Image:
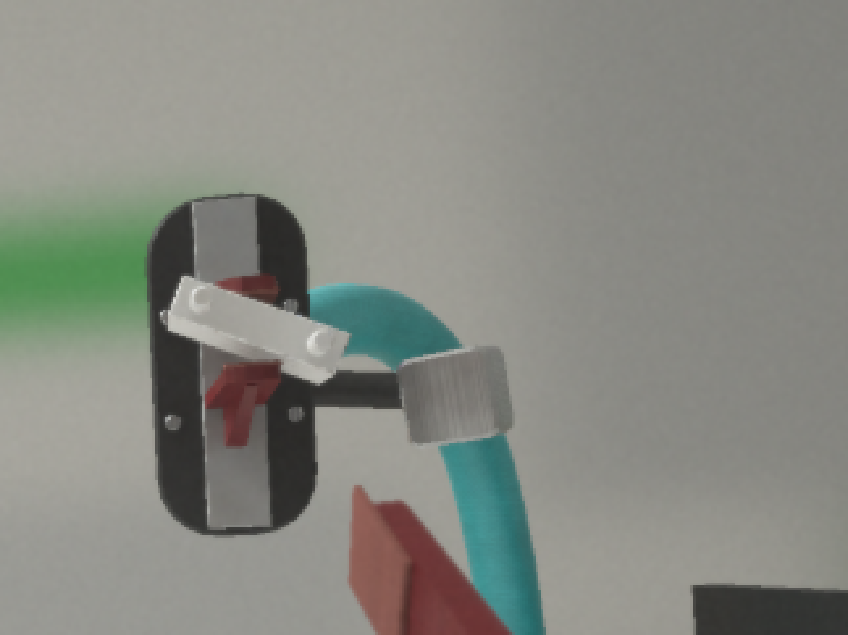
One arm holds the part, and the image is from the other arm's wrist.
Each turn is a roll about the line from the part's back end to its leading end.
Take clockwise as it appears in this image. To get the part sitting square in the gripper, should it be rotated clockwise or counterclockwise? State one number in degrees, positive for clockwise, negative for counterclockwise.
-25
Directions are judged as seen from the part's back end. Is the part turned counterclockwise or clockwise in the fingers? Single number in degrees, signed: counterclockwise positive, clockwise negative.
25
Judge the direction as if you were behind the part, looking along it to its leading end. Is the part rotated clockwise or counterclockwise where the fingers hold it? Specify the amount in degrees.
counterclockwise, 25 degrees
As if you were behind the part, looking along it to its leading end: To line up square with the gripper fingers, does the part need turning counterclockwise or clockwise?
clockwise
